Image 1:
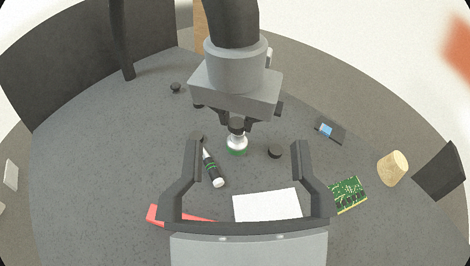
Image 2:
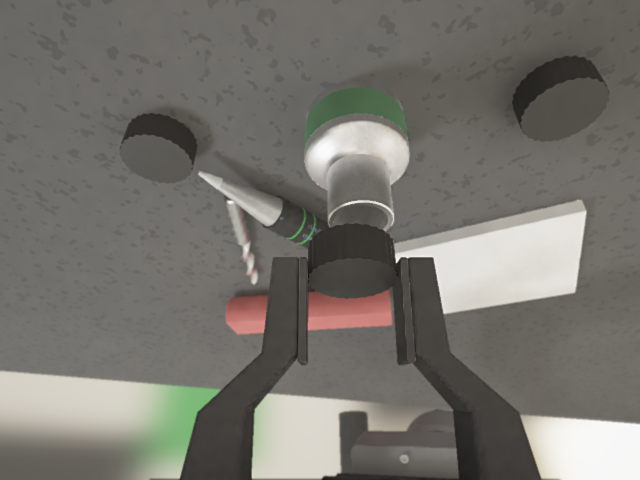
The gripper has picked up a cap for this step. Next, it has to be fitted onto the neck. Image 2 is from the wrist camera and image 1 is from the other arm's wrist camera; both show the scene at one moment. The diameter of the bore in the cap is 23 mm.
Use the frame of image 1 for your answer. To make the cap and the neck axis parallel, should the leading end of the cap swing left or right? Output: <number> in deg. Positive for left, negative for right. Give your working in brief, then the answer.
Leading end at [236, 127]
10 mm back along its center line: [236, 123]
If it were straight, that would be at [236, 123]
The difference has a component of 0.0 px right
At about 0.66 px/mm, that's 0.0 / 0.66 = 0.0 mm
Its tail end leans asin(0.0 / 10) = 0° that way
Answer: 0

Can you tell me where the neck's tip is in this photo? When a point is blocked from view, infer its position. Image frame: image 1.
[238, 130]

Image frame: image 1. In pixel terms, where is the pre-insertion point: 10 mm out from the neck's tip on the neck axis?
[238, 126]

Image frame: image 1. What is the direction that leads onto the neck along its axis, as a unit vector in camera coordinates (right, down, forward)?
[-0.06, 0.66, 0.75]

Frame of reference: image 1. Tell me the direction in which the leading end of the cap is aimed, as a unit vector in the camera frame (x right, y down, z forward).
[-0.06, 0.66, 0.75]

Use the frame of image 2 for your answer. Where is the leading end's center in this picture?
[350, 247]

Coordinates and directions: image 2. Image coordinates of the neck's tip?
[360, 221]

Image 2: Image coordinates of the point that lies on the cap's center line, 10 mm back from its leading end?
[352, 275]

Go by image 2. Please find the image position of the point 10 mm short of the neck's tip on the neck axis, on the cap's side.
[362, 248]

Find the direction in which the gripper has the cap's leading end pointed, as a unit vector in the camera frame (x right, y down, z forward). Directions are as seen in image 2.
[0.00, -0.84, 0.54]

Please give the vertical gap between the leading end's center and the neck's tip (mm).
8.5

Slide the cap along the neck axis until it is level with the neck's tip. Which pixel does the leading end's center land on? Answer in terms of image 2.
[349, 225]

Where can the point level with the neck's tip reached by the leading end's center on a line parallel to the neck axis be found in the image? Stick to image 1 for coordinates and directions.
[235, 131]

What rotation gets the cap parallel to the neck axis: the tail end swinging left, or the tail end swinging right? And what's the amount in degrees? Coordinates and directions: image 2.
0°

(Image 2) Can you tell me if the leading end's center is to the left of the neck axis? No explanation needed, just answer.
yes

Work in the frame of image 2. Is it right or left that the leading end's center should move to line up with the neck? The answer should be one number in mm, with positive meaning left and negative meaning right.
-3.7
